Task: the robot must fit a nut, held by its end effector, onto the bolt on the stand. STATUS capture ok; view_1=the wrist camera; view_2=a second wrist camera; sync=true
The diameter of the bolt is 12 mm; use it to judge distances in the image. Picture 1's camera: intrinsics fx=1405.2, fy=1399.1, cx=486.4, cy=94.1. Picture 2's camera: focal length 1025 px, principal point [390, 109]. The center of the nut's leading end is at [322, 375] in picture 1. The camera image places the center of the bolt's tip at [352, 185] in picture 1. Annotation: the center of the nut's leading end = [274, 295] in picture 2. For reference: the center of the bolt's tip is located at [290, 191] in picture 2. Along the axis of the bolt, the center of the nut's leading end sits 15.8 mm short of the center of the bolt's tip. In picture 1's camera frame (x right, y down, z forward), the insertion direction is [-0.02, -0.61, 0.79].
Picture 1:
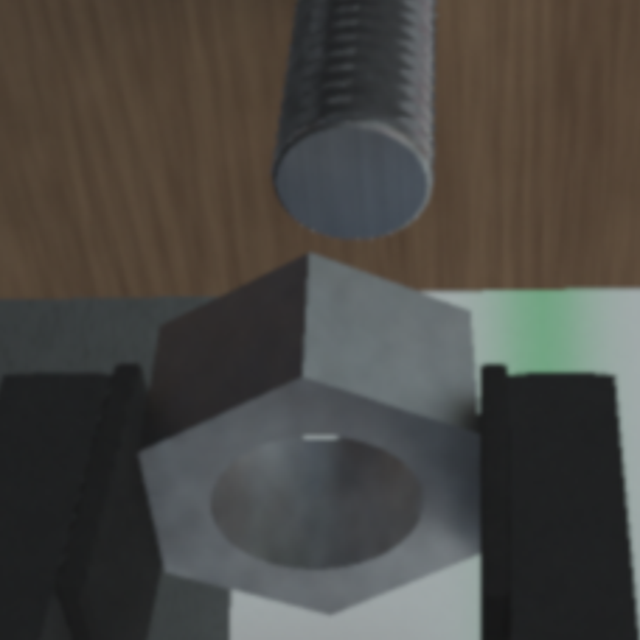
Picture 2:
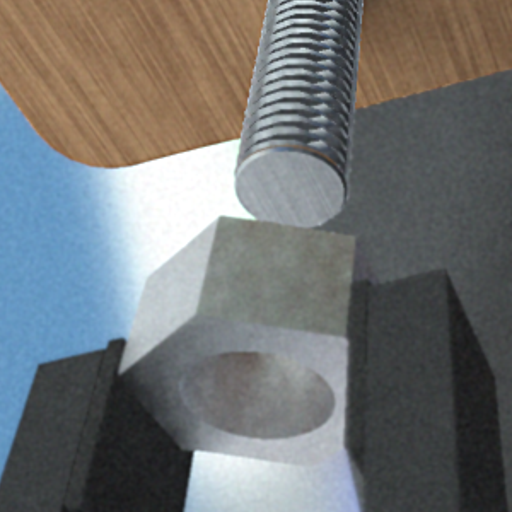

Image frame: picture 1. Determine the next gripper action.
Swing the nut's back end 2° left, pivoting on its leading end. Shift the nut 1 mm right and 3 mm towards the camera. Then guide it straight on.
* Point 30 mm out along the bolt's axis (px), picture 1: [324, 542]
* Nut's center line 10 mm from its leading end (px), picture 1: [318, 502]
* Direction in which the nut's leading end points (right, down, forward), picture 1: [-0.07, -0.59, 0.80]
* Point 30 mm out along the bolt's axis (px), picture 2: [253, 459]
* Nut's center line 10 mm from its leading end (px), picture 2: [257, 395]
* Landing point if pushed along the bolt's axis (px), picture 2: [291, 171]
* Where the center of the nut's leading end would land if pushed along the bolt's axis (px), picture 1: [337, 210]
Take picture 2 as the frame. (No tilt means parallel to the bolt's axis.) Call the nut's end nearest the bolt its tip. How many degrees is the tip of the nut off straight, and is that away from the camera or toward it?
3°, toward the camera
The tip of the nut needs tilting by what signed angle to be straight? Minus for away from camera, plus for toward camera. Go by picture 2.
-3°
